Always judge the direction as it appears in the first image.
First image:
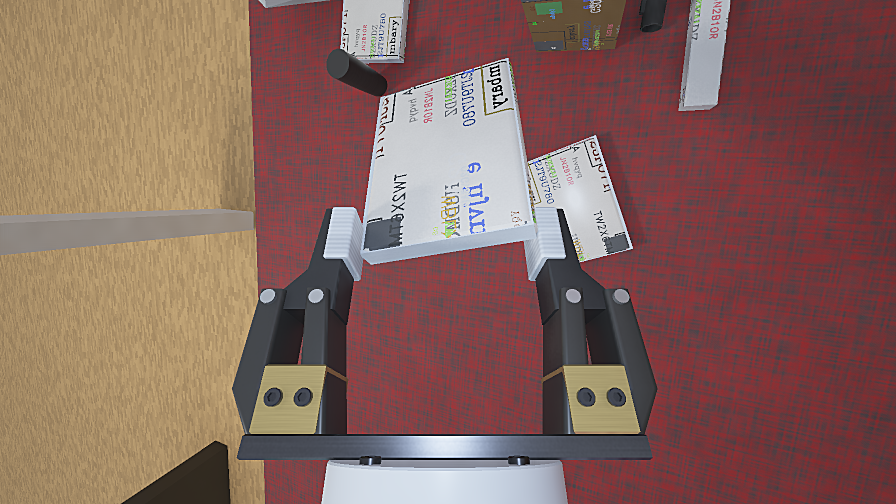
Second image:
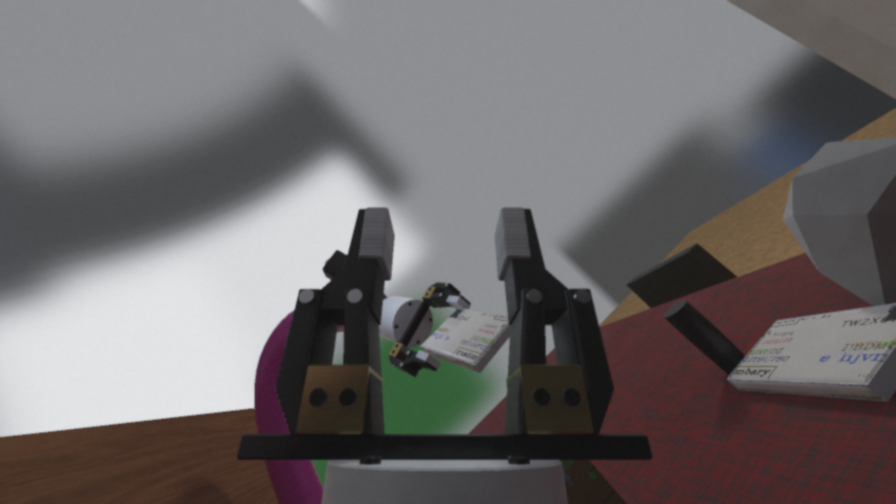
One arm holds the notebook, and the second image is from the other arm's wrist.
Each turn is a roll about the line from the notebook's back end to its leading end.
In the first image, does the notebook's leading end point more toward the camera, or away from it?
Away

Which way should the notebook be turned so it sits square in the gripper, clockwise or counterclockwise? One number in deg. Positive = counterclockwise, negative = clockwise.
-19
